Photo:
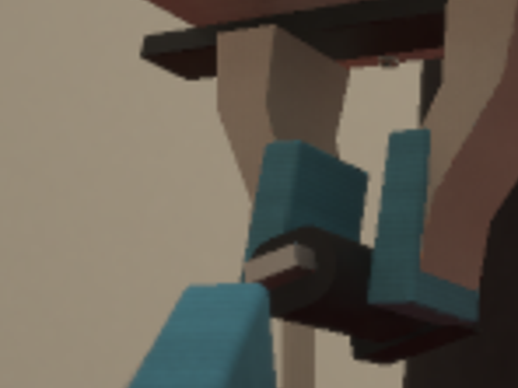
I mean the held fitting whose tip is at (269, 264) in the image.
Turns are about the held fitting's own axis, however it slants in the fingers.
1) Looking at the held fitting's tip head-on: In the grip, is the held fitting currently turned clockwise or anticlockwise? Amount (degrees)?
19° anticlockwise
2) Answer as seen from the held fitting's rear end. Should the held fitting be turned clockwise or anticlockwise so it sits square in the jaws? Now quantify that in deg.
19° anticlockwise
